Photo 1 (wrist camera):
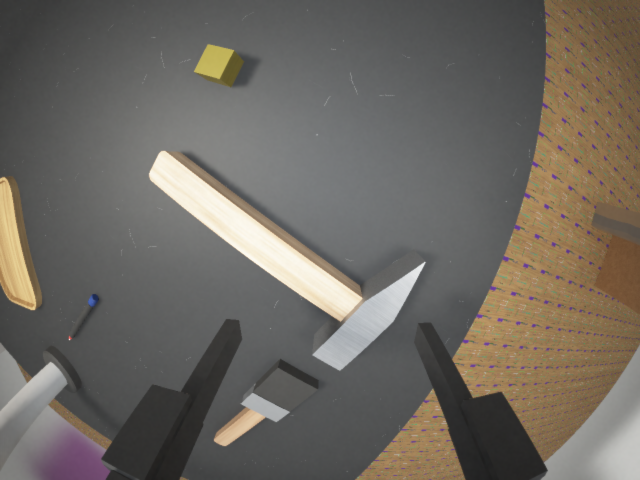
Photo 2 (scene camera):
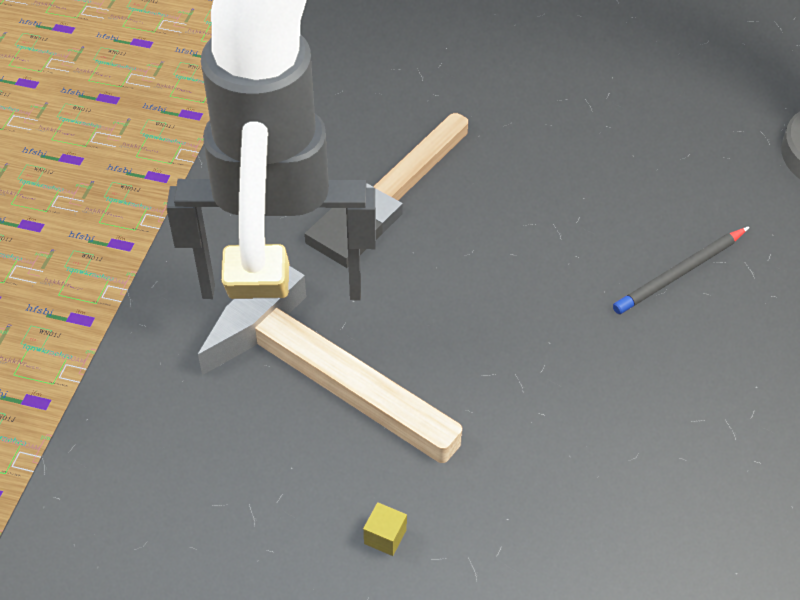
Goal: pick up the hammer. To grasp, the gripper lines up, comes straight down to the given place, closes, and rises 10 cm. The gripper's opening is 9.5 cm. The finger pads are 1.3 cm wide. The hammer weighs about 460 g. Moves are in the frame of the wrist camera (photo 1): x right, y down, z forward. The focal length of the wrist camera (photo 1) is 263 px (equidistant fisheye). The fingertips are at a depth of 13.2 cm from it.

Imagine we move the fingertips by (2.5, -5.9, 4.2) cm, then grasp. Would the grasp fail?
Yes.

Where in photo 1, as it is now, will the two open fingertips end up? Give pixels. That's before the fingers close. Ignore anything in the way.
(293, 225) and (430, 227)

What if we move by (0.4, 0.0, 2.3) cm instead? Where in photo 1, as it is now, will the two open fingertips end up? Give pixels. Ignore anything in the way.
(257, 317) and (409, 319)

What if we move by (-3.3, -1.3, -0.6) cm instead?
(181, 304) and (358, 314)

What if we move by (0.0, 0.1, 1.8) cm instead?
(249, 320) and (405, 323)
